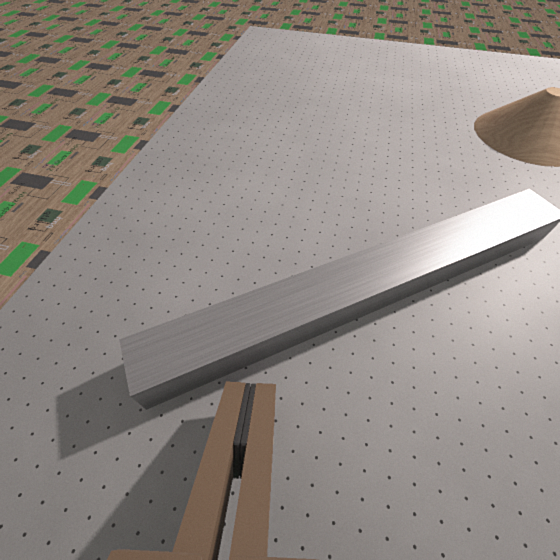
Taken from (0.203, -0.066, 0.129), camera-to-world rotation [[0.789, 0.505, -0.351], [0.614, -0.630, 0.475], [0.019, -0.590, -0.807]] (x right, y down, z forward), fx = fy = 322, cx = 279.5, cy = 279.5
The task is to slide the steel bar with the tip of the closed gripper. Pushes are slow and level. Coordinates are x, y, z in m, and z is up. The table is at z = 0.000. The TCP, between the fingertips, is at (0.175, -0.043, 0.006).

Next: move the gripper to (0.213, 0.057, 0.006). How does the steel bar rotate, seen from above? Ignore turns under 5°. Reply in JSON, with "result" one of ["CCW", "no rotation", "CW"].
{"result": "no rotation"}

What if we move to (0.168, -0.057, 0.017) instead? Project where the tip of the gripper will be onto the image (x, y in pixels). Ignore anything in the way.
(205, 407)

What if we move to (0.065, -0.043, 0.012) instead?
(76, 248)
